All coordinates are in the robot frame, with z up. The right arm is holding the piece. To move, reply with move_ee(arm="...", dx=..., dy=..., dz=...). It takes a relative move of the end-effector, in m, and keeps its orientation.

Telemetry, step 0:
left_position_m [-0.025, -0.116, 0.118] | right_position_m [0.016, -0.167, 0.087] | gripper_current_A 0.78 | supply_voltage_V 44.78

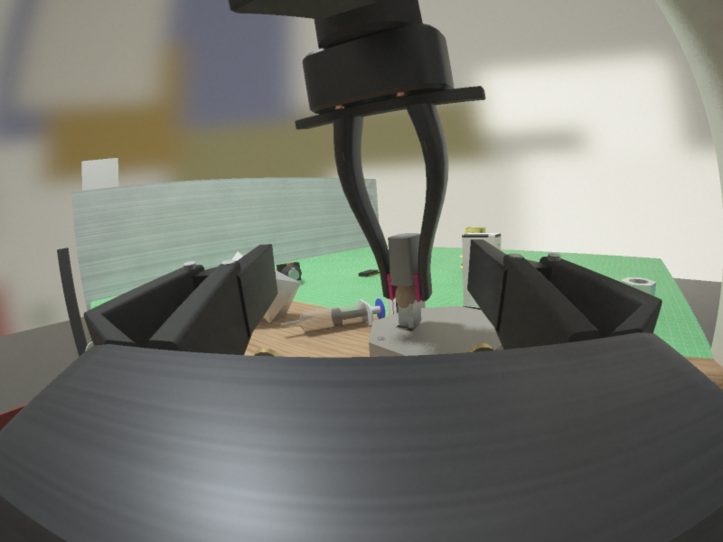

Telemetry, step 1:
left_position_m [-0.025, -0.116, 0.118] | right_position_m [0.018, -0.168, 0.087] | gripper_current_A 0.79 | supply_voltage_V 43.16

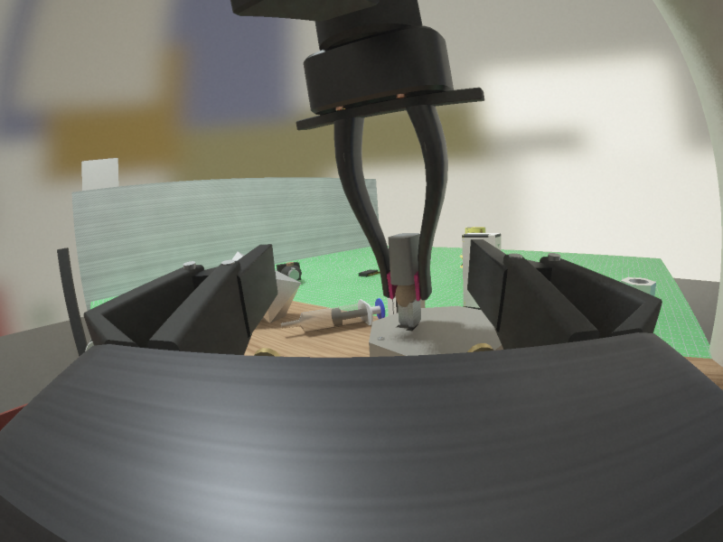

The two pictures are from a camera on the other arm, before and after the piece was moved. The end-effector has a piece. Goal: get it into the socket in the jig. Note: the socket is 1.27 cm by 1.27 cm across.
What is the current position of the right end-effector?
[0.018, -0.168, 0.087]
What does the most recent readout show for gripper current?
0.79 A
